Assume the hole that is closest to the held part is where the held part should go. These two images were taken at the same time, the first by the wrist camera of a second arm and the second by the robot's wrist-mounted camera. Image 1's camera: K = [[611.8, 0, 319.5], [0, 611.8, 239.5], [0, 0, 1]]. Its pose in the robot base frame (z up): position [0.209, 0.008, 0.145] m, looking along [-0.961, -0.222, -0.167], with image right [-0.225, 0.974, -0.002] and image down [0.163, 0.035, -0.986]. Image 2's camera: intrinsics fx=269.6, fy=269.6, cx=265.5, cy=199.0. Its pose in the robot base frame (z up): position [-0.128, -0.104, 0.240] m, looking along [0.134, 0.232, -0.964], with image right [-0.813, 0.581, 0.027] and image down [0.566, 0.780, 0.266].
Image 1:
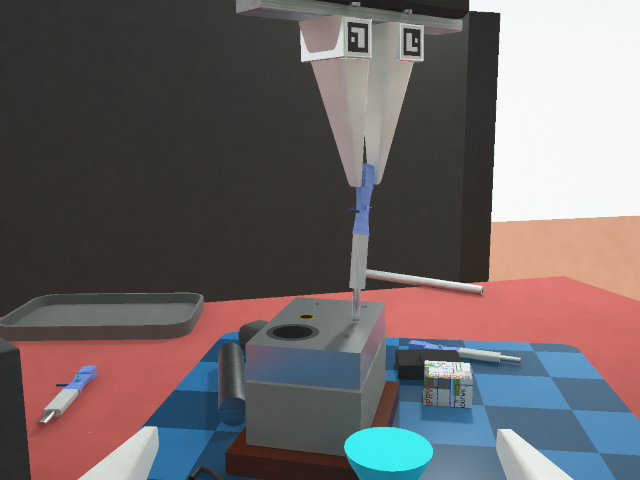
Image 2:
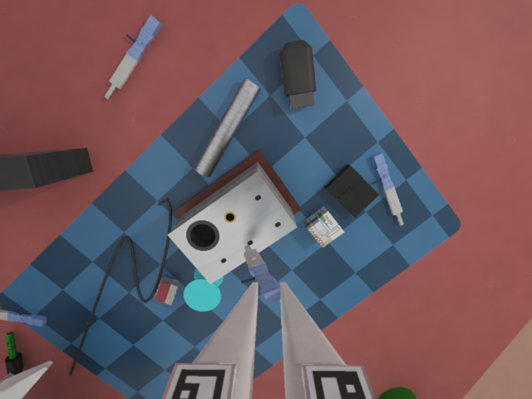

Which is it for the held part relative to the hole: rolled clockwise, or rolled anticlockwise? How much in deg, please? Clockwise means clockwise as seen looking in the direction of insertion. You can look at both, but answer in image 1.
Unclear from this view: somewhere between 33 deg clockwise and 9 deg anticlockwise. A closer look or another angle would help.

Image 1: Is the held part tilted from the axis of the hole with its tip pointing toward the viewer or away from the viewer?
toward

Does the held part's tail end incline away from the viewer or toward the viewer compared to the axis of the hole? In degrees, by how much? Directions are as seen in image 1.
away, 13 deg

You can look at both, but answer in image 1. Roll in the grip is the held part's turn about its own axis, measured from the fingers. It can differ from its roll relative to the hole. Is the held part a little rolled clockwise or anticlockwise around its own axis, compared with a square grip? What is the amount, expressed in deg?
Unclear from this view: probably between 1 deg clockwise and 40 deg anticlockwise. A closer look or another angle would help.

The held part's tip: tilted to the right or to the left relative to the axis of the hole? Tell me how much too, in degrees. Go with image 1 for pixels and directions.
left, 3 deg

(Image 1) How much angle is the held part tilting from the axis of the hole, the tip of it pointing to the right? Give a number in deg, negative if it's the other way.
-3

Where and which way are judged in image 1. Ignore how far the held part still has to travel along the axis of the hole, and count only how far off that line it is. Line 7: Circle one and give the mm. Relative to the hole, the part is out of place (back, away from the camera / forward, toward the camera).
Forward, toward the camera, 3 mm

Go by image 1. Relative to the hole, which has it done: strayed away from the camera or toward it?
toward
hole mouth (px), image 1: x=355, y=320
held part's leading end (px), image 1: x=355, y=315
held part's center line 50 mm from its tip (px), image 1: x=362, y=211
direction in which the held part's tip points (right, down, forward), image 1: [-0.07, 1.00, -0.06]
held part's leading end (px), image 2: x=247, y=247
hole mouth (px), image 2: x=250, y=242
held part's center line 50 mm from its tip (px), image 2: x=262, y=276
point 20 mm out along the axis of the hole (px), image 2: x=249, y=255
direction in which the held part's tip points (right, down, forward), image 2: [-0.23, -0.14, 0.96]
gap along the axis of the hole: 3 mm
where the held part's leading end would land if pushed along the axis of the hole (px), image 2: x=247, y=245
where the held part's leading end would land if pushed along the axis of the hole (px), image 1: x=355, y=321

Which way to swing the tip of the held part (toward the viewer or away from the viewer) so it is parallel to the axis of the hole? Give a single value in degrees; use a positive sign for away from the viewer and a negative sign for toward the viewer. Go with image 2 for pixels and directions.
-8

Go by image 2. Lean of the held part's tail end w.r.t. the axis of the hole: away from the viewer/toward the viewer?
toward
